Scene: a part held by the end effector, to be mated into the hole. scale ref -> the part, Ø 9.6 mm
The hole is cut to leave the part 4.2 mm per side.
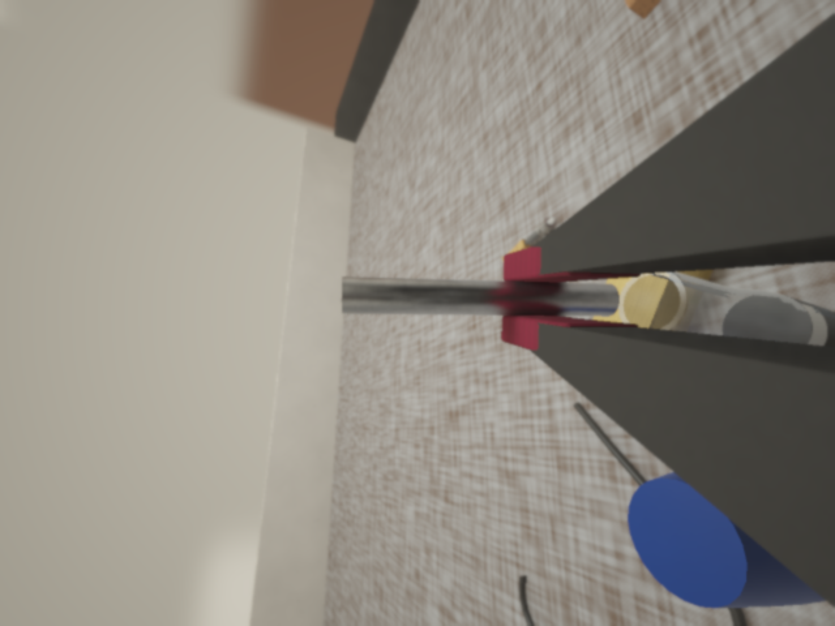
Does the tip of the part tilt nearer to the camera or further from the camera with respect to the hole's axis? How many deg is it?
14 degrees nearer

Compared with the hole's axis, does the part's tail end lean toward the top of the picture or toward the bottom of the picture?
Down

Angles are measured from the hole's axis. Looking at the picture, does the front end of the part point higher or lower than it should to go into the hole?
higher

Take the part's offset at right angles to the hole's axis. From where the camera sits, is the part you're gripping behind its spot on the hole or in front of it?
In front

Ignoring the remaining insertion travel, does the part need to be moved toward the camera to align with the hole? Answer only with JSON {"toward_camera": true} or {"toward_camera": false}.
{"toward_camera": false}

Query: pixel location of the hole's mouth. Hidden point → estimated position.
(649, 302)

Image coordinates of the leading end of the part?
(608, 300)

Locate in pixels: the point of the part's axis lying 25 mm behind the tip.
(527, 298)

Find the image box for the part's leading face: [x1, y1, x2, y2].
[597, 283, 619, 316]

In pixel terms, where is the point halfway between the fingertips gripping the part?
(529, 298)

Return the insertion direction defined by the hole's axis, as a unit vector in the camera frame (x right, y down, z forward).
[0.90, 0.13, 0.42]

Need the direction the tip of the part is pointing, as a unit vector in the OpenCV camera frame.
[0.99, 0.01, 0.17]

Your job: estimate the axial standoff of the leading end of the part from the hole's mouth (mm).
19.1

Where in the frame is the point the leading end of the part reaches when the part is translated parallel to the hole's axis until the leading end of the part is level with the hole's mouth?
(650, 309)

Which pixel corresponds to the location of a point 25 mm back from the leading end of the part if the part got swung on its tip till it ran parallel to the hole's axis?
(542, 286)

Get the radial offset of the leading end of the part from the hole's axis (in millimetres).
2.1
